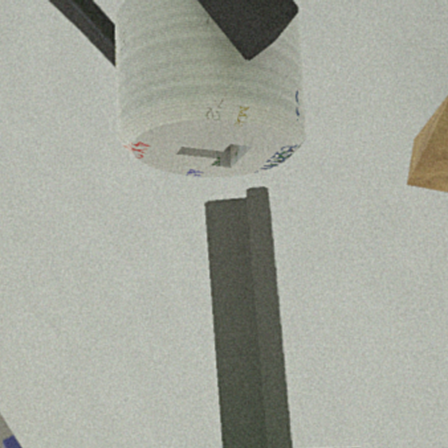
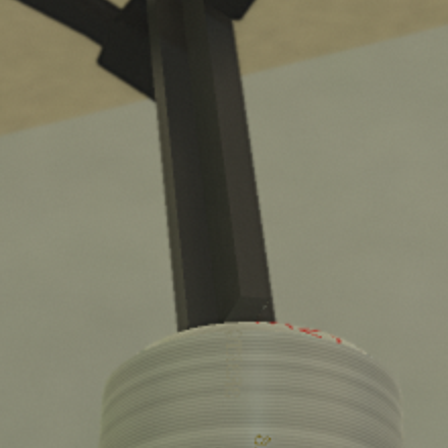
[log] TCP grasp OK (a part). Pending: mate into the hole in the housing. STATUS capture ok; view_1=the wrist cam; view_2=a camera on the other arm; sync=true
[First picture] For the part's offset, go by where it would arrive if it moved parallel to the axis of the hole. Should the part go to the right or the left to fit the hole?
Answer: It should go to the left.

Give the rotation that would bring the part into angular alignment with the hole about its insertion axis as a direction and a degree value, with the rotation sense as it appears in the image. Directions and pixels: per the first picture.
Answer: clockwise 24 deg

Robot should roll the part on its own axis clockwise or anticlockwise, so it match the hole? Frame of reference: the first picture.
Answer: clockwise

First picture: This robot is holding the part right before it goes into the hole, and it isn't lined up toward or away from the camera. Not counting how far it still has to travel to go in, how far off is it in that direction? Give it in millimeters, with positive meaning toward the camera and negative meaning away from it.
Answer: +2.2 mm

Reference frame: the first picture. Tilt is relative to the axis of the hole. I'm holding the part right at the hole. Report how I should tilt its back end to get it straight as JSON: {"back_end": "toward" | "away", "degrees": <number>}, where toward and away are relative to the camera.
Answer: {"back_end": "away", "degrees": 7}

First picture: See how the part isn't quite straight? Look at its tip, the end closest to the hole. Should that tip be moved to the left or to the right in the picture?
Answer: Right

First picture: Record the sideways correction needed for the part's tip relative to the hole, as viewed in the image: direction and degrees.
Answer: Right, 2°

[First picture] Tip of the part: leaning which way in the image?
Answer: Left
